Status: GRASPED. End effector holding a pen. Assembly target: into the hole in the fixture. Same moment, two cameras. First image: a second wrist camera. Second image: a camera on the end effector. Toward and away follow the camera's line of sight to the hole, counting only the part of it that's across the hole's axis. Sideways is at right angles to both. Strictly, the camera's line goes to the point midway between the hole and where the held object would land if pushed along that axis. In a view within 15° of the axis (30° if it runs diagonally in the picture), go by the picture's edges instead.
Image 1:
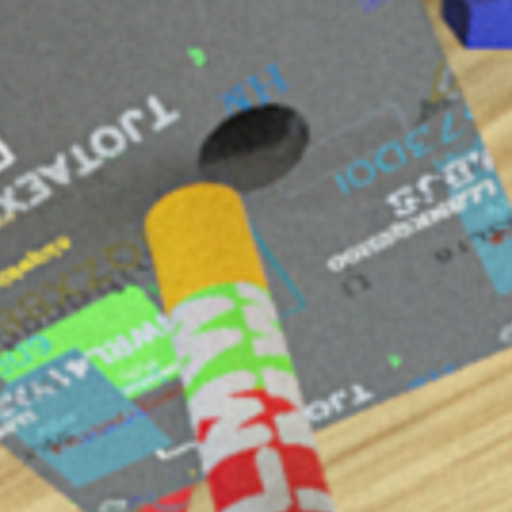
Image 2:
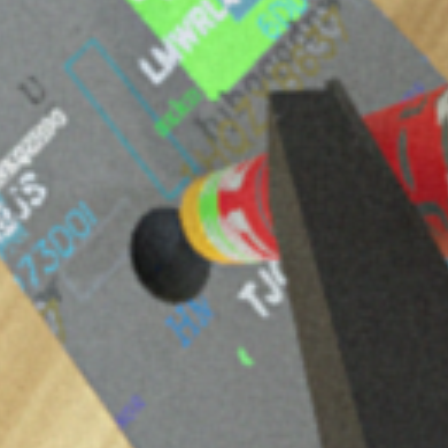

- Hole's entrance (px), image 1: (253, 150)
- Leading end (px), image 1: (191, 209)
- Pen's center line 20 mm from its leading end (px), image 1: (230, 354)
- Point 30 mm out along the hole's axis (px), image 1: (342, 341)
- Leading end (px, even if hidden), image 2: (215, 218)
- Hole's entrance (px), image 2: (170, 254)
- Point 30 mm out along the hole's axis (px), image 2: (215, 298)
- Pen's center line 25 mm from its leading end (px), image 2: (255, 210)
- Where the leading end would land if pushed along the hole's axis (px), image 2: (210, 214)
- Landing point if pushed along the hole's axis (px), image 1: (183, 188)

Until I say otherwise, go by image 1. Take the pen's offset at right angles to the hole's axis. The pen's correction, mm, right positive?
8.6 mm

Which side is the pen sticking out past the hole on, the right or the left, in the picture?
left

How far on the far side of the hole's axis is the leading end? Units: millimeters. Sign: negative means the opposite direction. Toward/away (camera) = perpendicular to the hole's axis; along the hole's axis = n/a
1.0

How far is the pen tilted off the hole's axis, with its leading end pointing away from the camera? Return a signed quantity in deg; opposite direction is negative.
-8

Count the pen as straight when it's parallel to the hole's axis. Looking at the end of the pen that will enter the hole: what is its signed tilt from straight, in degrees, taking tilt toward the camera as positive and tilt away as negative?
8°

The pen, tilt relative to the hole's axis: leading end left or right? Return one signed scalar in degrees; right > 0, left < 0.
5
